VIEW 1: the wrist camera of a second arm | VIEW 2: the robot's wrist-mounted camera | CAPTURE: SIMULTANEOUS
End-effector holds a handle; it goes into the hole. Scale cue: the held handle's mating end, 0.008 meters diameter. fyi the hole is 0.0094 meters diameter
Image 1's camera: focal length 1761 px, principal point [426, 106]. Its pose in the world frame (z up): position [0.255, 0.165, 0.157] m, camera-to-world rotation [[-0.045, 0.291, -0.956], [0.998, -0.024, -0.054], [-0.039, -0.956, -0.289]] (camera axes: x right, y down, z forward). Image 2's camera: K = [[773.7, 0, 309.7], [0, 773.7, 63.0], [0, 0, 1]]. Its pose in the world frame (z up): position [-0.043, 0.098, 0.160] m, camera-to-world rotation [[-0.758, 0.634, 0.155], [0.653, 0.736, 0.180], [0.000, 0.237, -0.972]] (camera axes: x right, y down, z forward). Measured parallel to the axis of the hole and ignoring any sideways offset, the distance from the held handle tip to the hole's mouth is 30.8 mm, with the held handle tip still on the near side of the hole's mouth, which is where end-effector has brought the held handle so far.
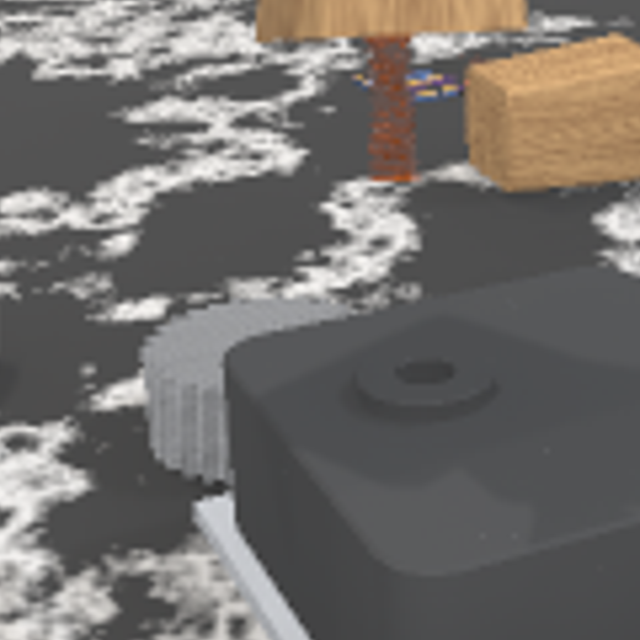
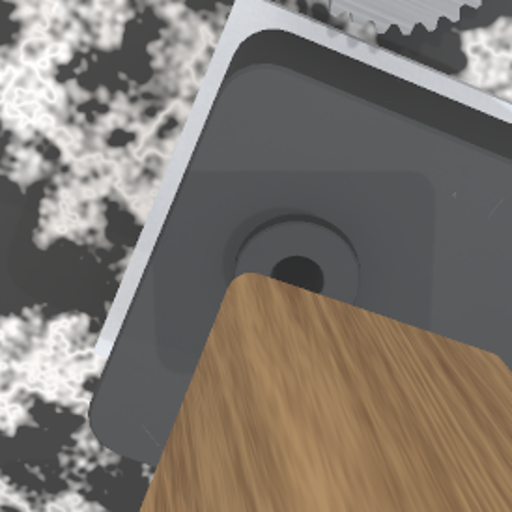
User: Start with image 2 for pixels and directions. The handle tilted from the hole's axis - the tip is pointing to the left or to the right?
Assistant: left
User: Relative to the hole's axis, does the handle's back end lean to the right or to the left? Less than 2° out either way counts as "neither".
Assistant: right
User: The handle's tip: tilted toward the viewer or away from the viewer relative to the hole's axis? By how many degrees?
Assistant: away, 11.1°
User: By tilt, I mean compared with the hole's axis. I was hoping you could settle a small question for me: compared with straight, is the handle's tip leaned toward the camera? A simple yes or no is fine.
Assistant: No
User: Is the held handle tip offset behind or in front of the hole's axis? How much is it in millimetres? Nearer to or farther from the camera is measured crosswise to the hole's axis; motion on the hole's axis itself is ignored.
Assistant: in front, 4.4 mm
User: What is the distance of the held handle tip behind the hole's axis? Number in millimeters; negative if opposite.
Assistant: -4.4
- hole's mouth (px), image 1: [425, 370]
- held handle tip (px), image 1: [395, 179]
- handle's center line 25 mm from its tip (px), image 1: [387, 16]
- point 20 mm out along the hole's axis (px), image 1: [420, 251]
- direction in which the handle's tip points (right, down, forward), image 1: [0.05, 1.00, 0.03]
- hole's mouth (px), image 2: [296, 281]
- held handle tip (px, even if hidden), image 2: [290, 368]
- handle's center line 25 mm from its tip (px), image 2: [328, 475]
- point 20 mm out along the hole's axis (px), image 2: [294, 349]
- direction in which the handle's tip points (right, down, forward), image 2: [-0.18, -0.05, 0.98]
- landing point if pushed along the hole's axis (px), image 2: [295, 258]
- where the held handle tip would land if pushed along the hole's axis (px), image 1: [403, 363]
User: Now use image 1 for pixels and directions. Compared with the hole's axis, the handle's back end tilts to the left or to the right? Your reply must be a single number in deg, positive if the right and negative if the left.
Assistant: -0.1
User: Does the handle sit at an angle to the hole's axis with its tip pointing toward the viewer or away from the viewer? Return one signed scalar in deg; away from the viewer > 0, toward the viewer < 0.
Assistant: -14.9
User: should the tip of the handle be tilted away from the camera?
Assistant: yes
